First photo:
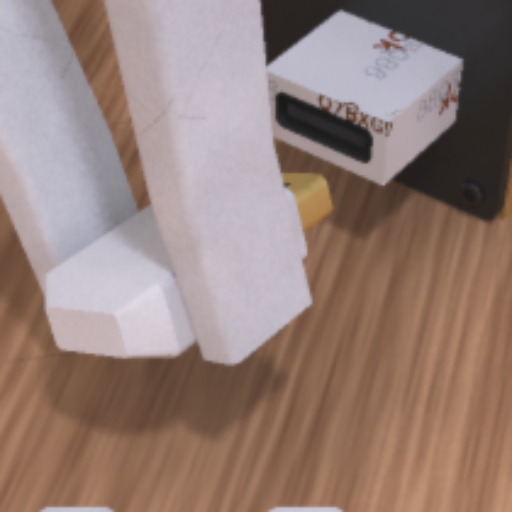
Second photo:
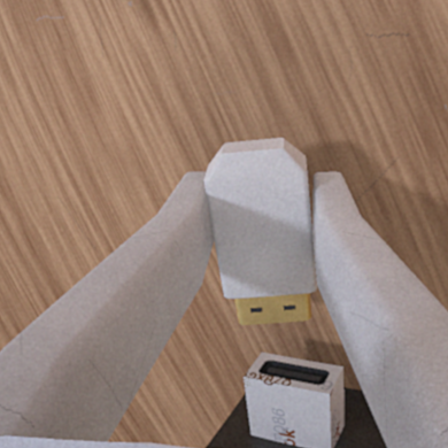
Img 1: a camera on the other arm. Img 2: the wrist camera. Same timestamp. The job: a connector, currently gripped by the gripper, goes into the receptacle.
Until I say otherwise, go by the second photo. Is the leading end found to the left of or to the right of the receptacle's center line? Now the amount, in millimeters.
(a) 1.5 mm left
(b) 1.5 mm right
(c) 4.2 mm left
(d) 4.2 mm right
c
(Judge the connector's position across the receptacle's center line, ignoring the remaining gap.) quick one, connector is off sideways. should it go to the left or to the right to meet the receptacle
to the right
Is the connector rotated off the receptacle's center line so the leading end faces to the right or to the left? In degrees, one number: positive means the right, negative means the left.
2
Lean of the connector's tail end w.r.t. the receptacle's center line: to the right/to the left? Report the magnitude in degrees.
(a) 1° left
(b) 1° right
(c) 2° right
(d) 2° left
d
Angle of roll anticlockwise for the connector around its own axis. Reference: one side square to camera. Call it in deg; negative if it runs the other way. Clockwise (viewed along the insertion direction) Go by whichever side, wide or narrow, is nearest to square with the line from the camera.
-5
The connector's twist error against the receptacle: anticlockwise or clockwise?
The twist error is anticlockwise.
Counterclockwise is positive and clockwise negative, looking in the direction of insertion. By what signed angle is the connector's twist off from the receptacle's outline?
+22°
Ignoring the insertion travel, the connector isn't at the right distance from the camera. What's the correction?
Bring it closer to the camera.
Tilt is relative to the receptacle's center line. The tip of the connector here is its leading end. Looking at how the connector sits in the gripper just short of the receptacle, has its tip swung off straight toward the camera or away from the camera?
Its tip has swung 5° away from the camera.
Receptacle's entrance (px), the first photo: (323, 127)
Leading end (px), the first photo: (281, 191)
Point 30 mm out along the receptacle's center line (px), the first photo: (223, 209)
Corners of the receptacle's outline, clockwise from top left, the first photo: (275, 88), (373, 131), (370, 166), (274, 124)
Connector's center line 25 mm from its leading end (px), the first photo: (194, 254)
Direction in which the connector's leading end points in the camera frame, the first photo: [0.58, -0.52, 0.62]
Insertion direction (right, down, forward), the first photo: [0.58, -0.59, 0.56]
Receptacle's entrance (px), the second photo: (293, 372)
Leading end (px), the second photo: (275, 315)
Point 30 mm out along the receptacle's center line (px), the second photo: (287, 287)
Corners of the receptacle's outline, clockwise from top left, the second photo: (266, 358), (331, 370), (323, 386), (256, 373)
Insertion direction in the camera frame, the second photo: [0.06, 0.95, 0.30]
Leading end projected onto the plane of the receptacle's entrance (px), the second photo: (279, 368)
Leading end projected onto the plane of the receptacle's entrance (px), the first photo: (344, 138)
